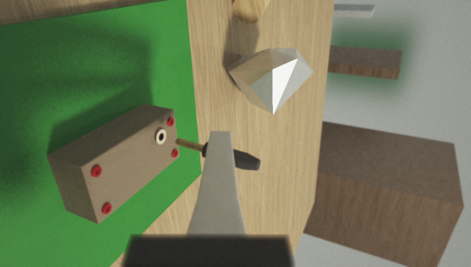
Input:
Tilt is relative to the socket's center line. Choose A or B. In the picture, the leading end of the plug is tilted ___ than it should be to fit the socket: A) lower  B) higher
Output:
B
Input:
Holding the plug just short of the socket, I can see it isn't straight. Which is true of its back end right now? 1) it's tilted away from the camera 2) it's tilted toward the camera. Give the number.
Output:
1
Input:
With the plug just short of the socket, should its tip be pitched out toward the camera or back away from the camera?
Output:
Back away from the camera
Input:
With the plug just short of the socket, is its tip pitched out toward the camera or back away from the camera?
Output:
Out toward the camera
